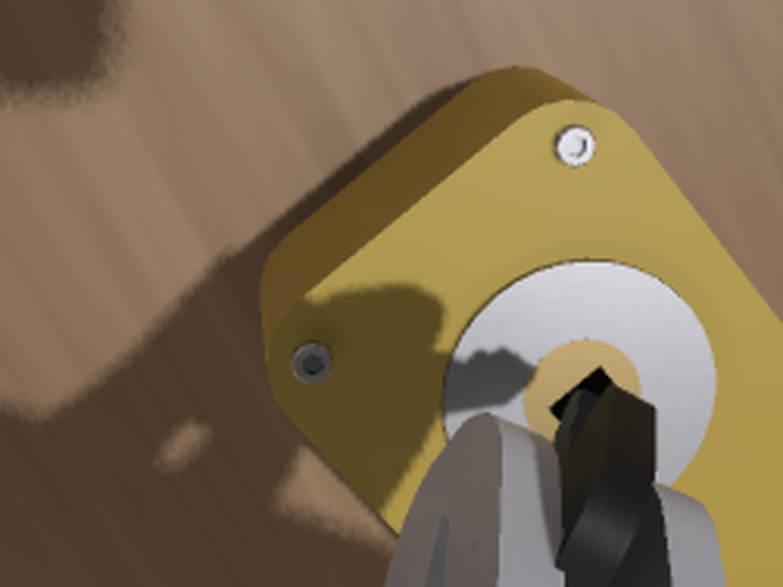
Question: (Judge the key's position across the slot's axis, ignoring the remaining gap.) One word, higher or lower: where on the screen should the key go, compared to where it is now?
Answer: lower
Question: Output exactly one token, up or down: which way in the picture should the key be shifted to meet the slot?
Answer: down
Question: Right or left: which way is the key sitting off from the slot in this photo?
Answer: left
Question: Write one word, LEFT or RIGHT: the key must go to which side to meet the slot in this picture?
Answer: RIGHT
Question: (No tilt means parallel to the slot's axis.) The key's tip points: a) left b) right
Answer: b
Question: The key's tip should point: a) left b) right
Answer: a
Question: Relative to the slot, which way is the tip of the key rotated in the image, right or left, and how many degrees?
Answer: Right, 17 degrees
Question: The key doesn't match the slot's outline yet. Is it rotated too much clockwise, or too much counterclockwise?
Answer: It's rotated too much counterclockwise.
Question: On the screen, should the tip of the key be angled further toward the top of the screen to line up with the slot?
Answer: Yes
